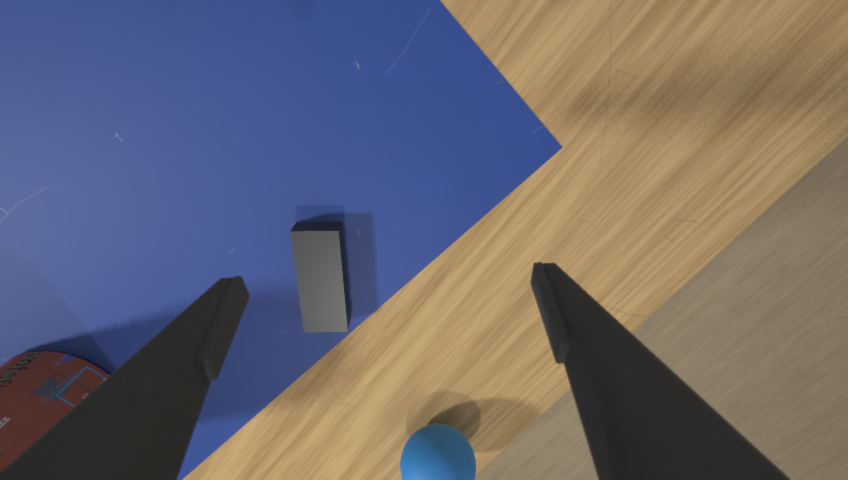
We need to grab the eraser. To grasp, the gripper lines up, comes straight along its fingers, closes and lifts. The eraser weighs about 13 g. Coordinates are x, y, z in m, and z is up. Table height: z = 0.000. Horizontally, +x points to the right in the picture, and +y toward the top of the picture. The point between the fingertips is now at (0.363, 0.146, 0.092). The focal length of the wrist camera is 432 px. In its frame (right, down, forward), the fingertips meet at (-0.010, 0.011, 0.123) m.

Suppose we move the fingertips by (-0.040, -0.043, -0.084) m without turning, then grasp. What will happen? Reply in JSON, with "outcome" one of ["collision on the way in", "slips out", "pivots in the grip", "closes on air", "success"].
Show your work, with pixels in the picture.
Open fingertips: (240, 280) and (402, 272)
Their height above the table: 0.008 m
Way in: clear.
The fingers overlap it by 0.005 m from their tips.
Width at the pads: 0.022 m
Once gripped, the pads press on it head-on.
Weight: about 13 g
Center of mass: (322, 278)
The pads can hold that.
Answer: {"outcome": "success"}
